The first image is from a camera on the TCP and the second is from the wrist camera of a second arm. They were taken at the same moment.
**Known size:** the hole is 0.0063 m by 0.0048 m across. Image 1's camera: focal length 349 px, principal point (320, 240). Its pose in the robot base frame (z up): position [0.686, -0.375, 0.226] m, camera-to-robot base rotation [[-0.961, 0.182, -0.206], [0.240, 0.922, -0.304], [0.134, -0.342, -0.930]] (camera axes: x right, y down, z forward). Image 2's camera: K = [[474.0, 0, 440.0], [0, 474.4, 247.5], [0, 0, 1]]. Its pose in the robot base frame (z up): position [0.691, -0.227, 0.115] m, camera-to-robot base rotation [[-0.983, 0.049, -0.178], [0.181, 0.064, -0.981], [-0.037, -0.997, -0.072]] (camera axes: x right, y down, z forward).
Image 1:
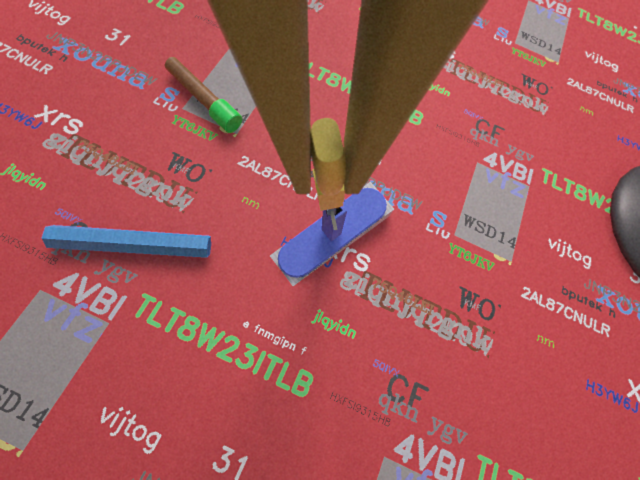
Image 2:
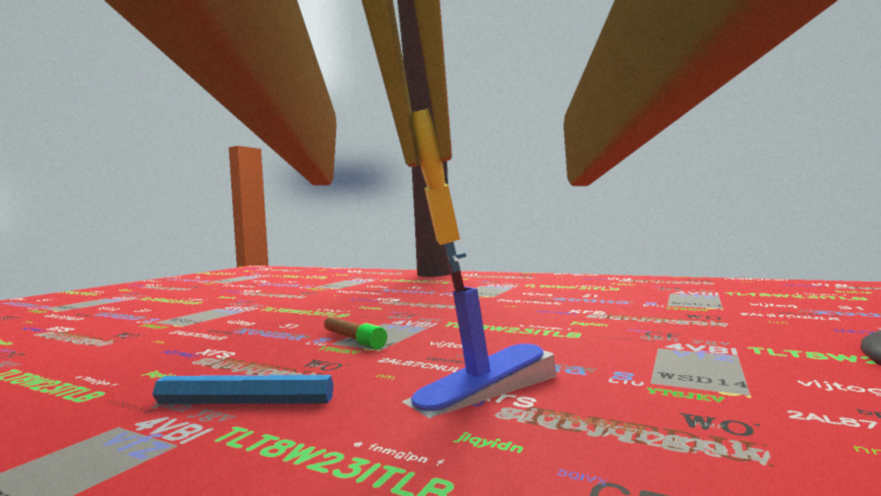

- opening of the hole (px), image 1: (335, 208)
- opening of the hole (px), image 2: (464, 289)
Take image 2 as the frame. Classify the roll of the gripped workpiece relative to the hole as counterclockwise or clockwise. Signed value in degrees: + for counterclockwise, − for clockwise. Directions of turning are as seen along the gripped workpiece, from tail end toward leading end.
-26
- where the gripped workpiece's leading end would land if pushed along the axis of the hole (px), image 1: (329, 210)
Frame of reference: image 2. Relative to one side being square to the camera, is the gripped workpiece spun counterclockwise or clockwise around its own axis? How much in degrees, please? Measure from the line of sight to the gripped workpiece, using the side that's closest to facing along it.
Can't tell exactly from this view: somewhere between 20° clockwise and 18° counterclockwise. A closer look or another angle would help.
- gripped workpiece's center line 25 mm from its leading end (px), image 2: (447, 237)
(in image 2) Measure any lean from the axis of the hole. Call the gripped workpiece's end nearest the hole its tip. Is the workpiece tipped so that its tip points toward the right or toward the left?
Its tip points toward the right.
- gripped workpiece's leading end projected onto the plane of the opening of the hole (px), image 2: (459, 290)
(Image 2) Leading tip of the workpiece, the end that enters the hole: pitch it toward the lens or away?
Toward the lens
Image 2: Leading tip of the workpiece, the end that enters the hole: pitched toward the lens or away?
Away
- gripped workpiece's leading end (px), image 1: (329, 210)
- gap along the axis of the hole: 0.6 mm
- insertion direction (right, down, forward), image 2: [0.17, 0.97, 0.16]
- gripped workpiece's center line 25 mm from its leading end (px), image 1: (329, 197)
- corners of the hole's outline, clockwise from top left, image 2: (456, 290), (464, 287), (473, 288), (465, 291)
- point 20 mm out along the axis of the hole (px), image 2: (457, 246)
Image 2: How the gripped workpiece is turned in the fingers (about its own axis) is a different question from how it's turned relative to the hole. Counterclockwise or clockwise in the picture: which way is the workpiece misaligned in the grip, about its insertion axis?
counterclockwise
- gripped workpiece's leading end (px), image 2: (459, 289)
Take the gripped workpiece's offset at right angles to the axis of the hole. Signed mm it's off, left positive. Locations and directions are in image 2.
2.5 mm
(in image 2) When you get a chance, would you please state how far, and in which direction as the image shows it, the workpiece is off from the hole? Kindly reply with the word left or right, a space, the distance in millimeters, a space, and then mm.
left 2.5 mm
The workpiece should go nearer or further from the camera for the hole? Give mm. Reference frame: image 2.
Further, 1.2 mm.
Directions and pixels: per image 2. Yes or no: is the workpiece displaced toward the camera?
Yes
